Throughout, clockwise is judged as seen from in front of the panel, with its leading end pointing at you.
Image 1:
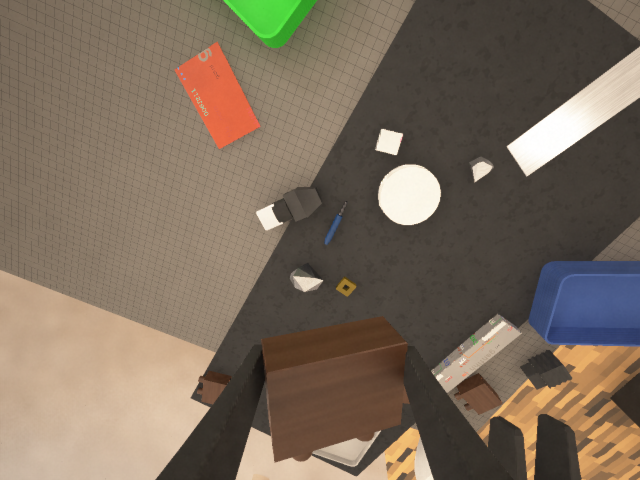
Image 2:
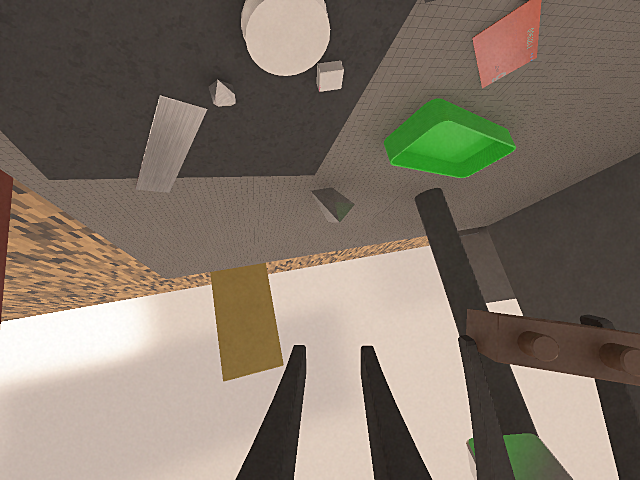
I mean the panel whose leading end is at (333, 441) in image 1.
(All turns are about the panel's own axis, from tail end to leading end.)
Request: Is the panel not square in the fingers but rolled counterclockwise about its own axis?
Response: no
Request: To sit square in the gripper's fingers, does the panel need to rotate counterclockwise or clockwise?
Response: counterclockwise
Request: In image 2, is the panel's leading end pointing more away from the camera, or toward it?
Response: toward
